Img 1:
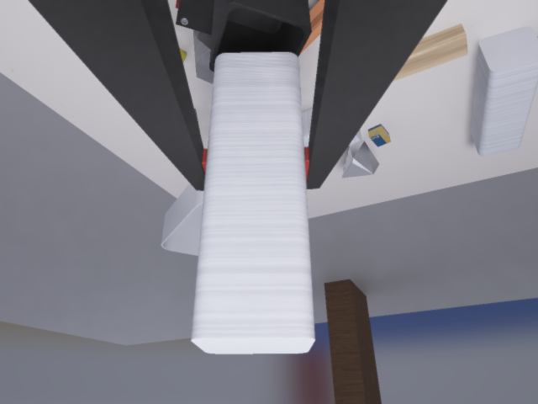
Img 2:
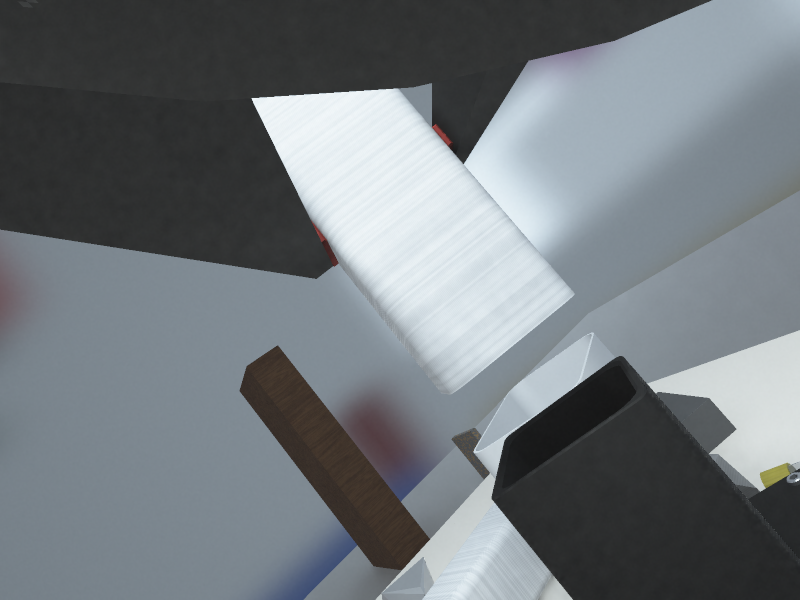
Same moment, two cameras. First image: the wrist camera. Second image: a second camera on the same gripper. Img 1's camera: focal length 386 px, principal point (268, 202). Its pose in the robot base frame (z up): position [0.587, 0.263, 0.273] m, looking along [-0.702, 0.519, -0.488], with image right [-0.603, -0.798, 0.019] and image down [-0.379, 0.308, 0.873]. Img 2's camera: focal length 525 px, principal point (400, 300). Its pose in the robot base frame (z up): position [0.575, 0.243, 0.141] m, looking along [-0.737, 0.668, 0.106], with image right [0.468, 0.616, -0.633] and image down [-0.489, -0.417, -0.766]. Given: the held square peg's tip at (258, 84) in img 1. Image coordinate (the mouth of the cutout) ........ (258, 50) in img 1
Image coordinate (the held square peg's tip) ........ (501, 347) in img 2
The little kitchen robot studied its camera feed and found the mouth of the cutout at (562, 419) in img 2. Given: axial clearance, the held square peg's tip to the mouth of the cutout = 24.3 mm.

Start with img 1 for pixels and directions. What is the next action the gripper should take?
Turn the held square peg 21° clockwise, as seen from its back end. Then push it straight in.

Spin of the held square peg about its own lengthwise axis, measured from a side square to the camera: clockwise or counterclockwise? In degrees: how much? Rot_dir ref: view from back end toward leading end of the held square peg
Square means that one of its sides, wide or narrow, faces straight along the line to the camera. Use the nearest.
Counterclockwise, 3°
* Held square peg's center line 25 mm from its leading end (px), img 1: (257, 124)
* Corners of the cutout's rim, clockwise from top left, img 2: (509, 436), (615, 359), (637, 395), (497, 493)
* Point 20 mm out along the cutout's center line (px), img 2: (512, 360)
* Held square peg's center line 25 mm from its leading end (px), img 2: (442, 276)
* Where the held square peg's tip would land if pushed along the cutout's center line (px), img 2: (562, 419)
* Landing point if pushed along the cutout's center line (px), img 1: (258, 51)
